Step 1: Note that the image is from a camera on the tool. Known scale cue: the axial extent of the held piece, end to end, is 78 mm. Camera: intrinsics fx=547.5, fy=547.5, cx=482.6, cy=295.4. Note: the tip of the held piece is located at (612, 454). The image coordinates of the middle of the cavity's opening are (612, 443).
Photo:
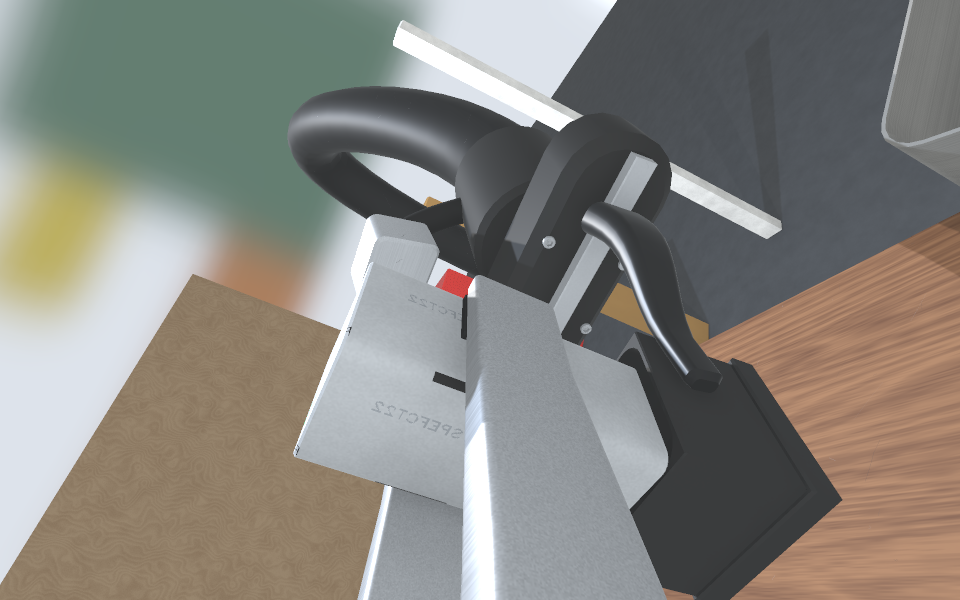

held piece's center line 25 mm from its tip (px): (530, 424)
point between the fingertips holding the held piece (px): (470, 366)
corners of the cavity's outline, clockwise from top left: (633, 337), (680, 452), (588, 561), (566, 437)
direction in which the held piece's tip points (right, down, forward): [0.90, 0.37, 0.23]
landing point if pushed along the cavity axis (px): (617, 455)
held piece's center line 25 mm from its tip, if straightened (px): (527, 429)
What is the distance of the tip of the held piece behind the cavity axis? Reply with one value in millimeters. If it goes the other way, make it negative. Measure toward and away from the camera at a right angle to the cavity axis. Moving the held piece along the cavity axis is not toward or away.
-4
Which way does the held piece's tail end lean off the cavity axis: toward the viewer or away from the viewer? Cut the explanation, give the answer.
toward
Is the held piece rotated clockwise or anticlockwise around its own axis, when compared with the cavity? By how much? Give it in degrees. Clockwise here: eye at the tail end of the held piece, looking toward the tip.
0.0°
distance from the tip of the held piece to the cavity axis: 5 mm
